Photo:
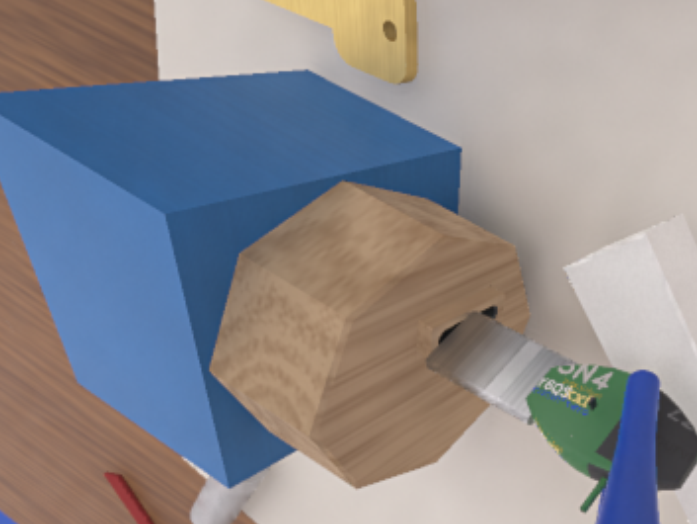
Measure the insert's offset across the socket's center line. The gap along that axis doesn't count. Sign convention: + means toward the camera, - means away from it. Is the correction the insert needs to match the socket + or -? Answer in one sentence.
The correction is -.
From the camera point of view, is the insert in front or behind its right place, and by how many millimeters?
In front, 3.5 mm
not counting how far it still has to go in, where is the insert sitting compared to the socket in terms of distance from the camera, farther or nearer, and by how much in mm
nearer, 3.5 mm
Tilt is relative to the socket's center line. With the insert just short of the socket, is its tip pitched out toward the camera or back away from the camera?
Back away from the camera
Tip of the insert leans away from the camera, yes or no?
Yes
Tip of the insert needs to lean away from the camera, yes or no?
No
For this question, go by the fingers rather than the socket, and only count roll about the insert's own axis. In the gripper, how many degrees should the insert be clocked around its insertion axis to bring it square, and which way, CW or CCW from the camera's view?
26° CW
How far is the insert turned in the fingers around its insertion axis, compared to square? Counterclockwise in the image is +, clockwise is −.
26°
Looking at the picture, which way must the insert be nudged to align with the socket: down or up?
Up
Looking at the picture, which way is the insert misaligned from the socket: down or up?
Down
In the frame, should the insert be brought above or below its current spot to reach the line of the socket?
Above
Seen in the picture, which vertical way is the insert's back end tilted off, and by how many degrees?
Up, 2°
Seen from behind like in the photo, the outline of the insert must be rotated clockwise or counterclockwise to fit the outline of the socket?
clockwise
